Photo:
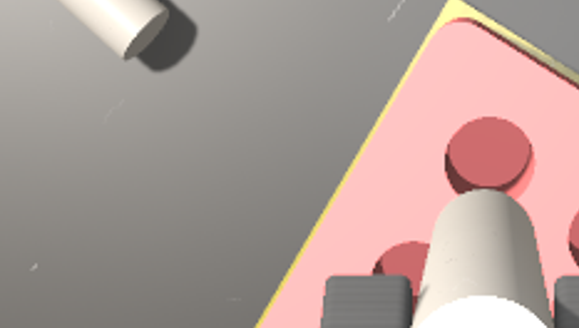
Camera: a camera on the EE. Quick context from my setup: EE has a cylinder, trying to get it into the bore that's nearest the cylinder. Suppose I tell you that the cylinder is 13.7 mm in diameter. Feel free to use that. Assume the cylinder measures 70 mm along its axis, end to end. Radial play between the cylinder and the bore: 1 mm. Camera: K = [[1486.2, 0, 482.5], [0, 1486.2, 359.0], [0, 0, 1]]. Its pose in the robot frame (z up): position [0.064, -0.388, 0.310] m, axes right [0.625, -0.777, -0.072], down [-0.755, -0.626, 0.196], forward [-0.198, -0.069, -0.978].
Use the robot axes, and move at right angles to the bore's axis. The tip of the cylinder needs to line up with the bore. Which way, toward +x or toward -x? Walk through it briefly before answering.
Move to the right ≈ 1.0 mm, along [0.63, -0.78, -0.07]
Move toward the bottom of the picture ≈ -3.3 mm, along [-0.78, -0.62, -0.04]
x: 1.0 × 0.63 + -3.3 × -0.78 = 3.2 mm
Final answer: +x
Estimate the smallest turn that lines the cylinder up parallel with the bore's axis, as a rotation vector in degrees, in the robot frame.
[0, 0, 0]
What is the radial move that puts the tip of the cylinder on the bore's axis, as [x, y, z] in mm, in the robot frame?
[3.2, 1.3, 0.1]
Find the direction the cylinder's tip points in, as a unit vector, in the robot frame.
[-0.01, 0.08, -1.00]
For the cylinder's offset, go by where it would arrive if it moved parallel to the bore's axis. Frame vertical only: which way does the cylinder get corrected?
Toward the top
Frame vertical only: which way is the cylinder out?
Toward the bottom
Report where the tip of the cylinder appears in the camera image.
(484, 240)
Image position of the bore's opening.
(489, 162)
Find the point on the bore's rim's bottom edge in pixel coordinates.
(489, 207)
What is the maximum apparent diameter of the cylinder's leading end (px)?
103
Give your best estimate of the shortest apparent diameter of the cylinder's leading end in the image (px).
102
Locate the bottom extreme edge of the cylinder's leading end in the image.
(484, 291)
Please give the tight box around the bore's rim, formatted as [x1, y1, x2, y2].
[444, 117, 534, 207]
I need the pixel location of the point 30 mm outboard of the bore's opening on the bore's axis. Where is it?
(490, 184)
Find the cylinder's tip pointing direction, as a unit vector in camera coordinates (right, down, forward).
[0.00, -0.24, 0.97]
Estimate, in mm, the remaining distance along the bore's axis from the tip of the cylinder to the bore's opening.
Hard to tell from nearly end-on: roughly 57 to 83 mm. A look from the side would settle it.
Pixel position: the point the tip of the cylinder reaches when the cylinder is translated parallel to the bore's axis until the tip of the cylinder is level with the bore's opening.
(483, 181)
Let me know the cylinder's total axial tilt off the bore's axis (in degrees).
0
